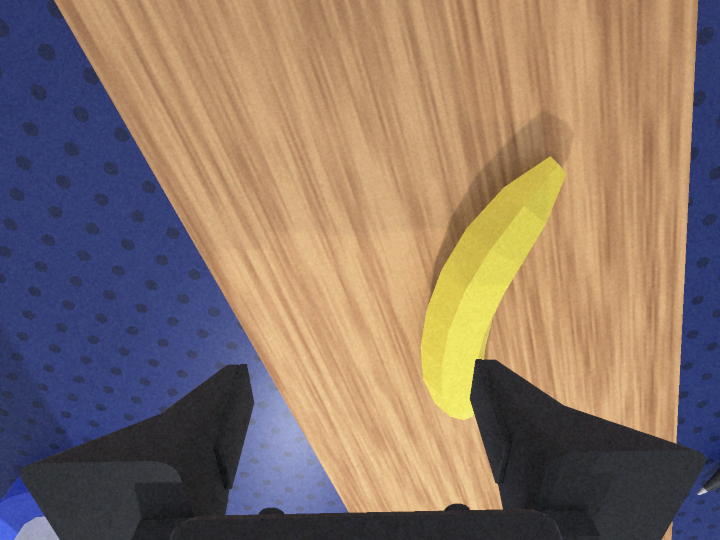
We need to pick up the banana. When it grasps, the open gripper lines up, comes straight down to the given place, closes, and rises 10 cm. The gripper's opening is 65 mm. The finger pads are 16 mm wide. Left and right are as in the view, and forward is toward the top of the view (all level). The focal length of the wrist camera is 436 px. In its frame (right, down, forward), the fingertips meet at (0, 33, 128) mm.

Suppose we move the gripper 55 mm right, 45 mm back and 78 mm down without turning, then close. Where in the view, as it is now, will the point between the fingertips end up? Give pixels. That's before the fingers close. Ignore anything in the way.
(468, 336)

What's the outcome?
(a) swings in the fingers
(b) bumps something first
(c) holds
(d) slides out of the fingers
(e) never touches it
c

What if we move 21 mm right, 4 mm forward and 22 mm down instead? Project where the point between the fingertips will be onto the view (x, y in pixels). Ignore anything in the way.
(422, 323)

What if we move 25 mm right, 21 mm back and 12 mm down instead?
(434, 399)
